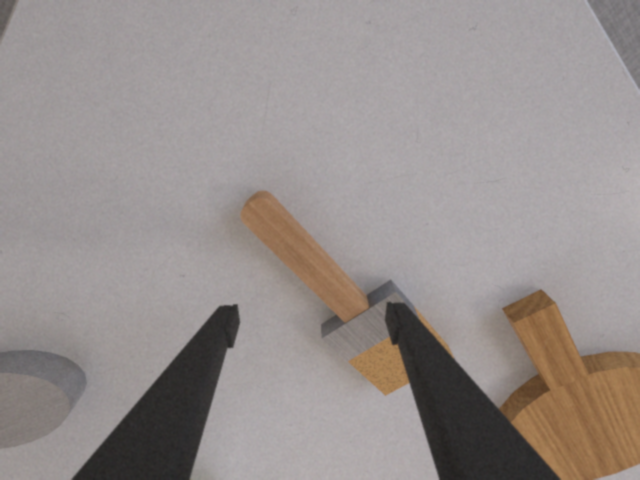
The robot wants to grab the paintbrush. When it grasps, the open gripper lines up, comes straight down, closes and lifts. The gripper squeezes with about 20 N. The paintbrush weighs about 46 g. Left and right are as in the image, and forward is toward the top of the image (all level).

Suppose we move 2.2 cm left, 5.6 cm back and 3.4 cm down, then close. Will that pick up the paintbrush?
No.

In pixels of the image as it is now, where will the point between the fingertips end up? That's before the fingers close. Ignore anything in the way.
(279, 346)

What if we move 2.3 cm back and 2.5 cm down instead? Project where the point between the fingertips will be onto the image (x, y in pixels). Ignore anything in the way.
(312, 314)

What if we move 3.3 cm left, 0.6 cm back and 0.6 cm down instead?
(247, 315)

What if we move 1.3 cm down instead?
(312, 295)

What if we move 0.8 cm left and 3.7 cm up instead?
(291, 376)

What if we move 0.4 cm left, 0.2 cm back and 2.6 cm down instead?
(304, 282)

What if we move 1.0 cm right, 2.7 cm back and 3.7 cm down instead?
(329, 306)
